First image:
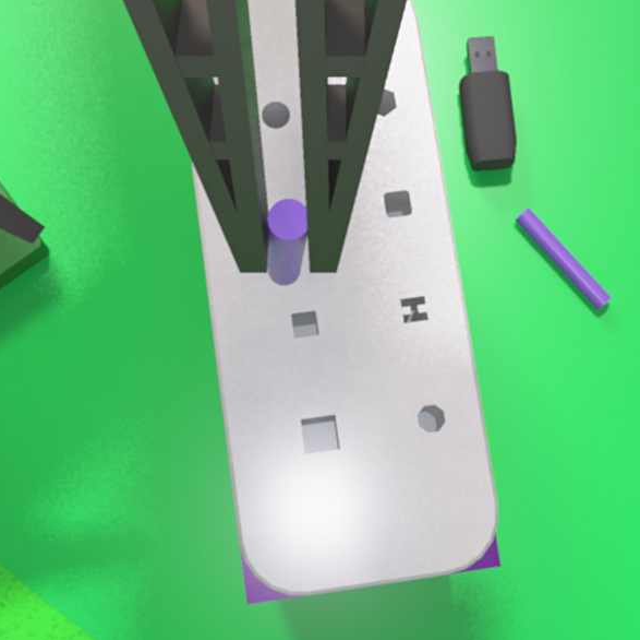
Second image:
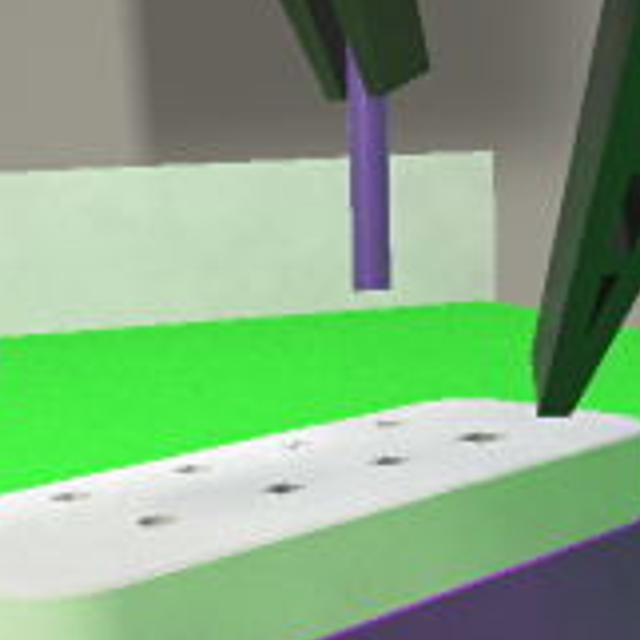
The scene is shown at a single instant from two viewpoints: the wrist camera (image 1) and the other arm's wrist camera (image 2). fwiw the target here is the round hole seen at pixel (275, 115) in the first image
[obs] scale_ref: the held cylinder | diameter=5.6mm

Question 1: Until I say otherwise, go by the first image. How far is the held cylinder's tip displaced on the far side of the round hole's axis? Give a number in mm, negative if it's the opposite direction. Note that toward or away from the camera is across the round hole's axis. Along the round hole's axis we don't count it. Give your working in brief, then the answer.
The first image: tip at [284, 269], round hole at [275, 115]
The second image: tip at [372, 290], round hole at [158, 520]
Let g be the gap along the axis, d the offset away from the first image's camera, and s the offset to the right in the first image
s ≈ -1.7 mm
In the first image it looks -25.2 mm out along the axis: 0.39 g + 0.92 d + 0.01 s = -25.2
In the second image it looks 30.4 mm out along the axis: 0.97 g - 0.14 d + 0.21 s = 30.4
Solving: g = 26.2 mm, d = -38.5 mm
Final answer: -38.5

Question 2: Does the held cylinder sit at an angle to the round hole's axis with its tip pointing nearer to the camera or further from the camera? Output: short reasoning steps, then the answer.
If it were straight, the held cylinder would be seen about 14° from end-on
It's seen about 11° from end-on
Its top leans 14 - 11 = 3° nearer to the camera, so its tip points further from the camera
Final answer: further
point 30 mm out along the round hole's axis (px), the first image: [268, 45]
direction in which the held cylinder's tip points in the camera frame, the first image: [-0.08, 0.09, 0.99]
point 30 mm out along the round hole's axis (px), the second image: [137, 289]
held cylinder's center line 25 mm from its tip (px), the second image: [368, 109]
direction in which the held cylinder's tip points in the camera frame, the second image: [0.03, 0.98, 0.19]
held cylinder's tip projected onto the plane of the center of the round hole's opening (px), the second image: [379, 469]
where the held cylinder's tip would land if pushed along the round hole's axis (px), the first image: [288, 302]

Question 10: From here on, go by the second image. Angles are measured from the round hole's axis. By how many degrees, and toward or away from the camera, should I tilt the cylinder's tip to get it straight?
4 degrees, away from the camera.
